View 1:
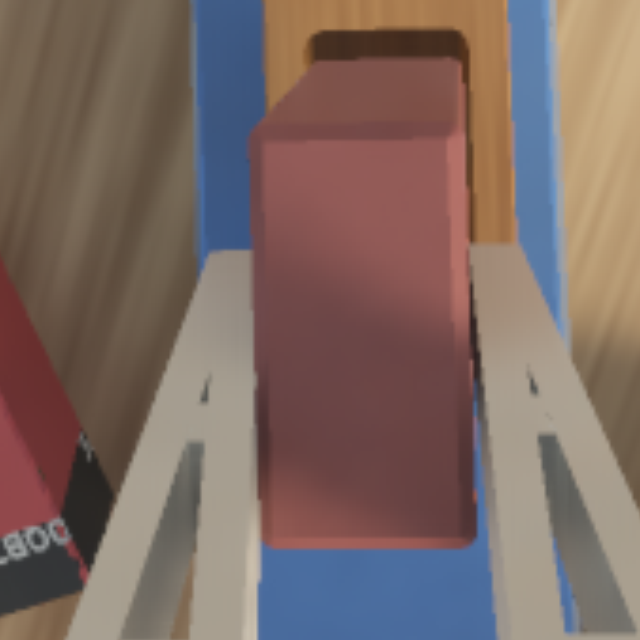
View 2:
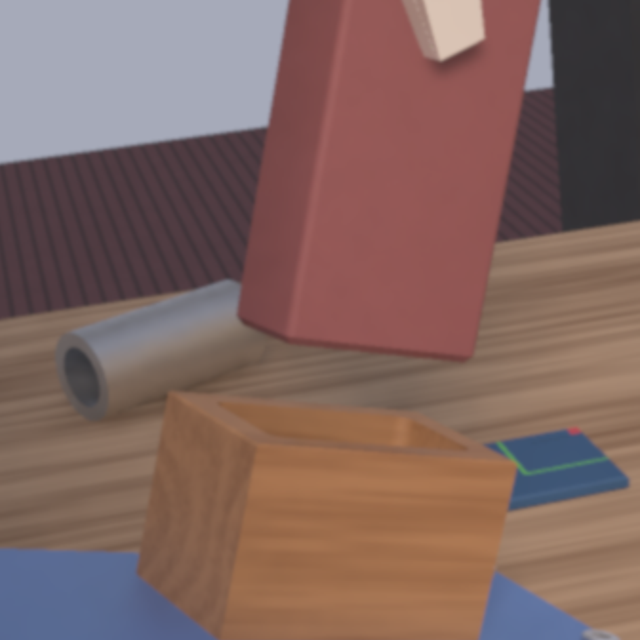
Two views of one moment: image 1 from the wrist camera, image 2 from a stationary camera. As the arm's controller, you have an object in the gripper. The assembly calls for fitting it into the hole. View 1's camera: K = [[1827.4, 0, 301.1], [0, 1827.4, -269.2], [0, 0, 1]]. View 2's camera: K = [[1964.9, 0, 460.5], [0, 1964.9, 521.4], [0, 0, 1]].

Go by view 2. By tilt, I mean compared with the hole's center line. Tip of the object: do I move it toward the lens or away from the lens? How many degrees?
Away from the lens, 2°
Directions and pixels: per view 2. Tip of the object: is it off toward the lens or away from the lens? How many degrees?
Toward the lens, 2°
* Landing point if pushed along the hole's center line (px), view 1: (390, 188)
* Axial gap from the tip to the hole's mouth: 12.2 mm
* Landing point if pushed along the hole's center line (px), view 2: (338, 425)
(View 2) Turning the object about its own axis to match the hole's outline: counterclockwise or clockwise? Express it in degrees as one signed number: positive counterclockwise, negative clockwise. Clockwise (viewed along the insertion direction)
0
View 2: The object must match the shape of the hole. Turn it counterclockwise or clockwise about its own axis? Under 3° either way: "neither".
neither
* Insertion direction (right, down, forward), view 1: [0.05, 0.09, 0.99]
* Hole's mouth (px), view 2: (344, 426)
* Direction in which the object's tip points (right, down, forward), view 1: [0.09, 0.09, 0.99]
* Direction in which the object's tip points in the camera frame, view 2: [-0.19, 0.96, 0.20]
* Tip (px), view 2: (354, 344)
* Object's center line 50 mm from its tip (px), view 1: (366, 308)
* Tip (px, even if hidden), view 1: (390, 206)
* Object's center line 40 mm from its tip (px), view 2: (404, 62)
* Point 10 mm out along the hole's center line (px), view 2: (357, 359)
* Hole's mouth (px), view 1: (390, 179)
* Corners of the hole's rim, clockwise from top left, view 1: (302, 31), (468, 26), (479, 330), (311, 333)
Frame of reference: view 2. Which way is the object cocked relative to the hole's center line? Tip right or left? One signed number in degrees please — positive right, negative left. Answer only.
1
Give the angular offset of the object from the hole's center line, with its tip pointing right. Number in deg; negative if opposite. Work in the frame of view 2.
1
